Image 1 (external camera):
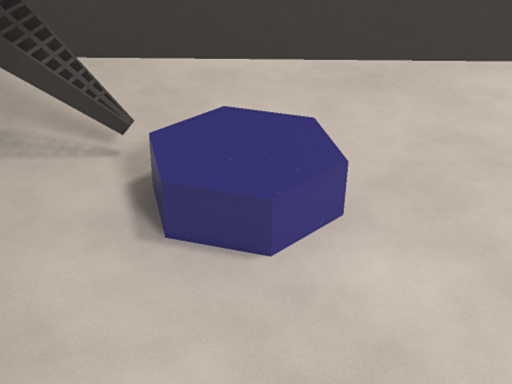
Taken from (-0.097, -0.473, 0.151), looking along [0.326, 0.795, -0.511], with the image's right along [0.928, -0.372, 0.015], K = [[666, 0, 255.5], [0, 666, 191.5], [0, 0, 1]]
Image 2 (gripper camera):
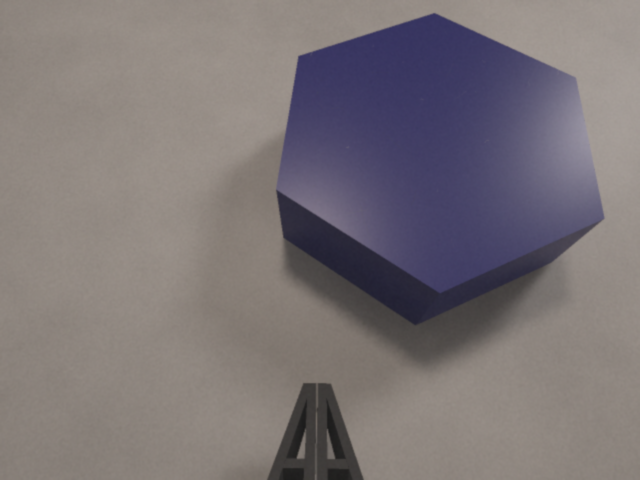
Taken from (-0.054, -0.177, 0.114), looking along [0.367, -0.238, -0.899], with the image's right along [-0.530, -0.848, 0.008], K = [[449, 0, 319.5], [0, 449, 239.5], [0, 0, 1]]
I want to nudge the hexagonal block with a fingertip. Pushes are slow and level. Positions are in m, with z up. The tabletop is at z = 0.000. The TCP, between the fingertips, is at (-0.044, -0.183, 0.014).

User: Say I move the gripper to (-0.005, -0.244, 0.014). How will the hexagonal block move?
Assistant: It slides along with almost no turn.
